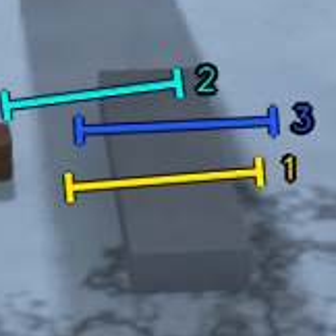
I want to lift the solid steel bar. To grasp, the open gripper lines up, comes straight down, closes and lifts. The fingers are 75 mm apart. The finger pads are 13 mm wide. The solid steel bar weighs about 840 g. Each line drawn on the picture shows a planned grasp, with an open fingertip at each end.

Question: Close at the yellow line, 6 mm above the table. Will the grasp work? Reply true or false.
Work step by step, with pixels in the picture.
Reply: Open fingertips: [69, 187] and [259, 172]
Way in: clear.
The fingers overlap it by 11 mm from their tips.
Width at the pads: 43 mm
Once gripped, the pads press on it head-on.
Weight: about 840 g
Center of mass: [168, 172], 2 mm horizontally from the middle of where it's gripped
The pads can hold that.
Answer: true
